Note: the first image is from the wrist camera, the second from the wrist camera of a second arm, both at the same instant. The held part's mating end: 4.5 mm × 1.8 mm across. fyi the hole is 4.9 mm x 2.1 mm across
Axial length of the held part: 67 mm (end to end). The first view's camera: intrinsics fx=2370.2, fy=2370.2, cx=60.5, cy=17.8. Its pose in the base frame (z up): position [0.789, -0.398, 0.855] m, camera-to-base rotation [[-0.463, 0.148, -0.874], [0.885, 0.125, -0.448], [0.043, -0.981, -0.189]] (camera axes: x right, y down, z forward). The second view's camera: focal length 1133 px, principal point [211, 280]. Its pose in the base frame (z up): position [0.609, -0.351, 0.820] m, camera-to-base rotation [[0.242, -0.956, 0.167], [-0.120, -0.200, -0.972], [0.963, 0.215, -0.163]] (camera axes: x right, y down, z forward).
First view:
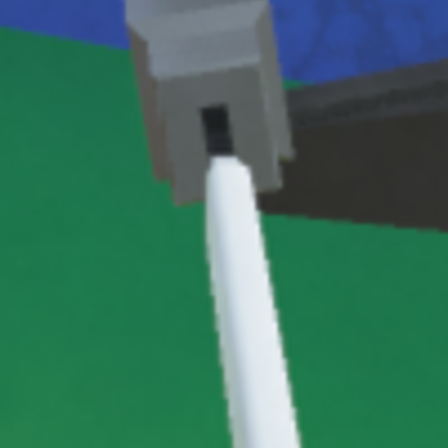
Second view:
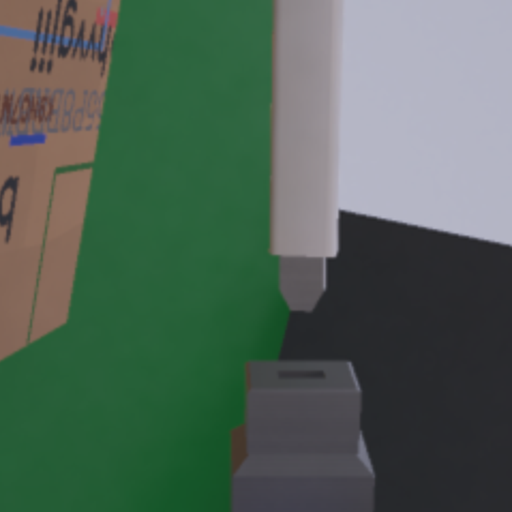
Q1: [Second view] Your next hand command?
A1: Roll the held part 10° counterclockwise, as seen from its back end. Then push it straight in.
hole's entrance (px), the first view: [217, 133]
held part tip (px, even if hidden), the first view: [222, 171]
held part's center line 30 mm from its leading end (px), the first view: [252, 362]
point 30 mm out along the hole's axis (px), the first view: [245, 309]
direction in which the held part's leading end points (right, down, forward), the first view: [0.00, -0.34, 0.94]
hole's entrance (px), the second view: [301, 374]
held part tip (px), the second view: [301, 309]
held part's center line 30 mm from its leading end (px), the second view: [308, 9]
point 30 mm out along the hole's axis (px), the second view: [308, 84]
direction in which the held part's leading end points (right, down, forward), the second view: [0.00, 0.96, 0.28]
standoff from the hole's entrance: 7 mm
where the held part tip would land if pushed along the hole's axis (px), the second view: [300, 374]
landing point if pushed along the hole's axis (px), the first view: [216, 135]
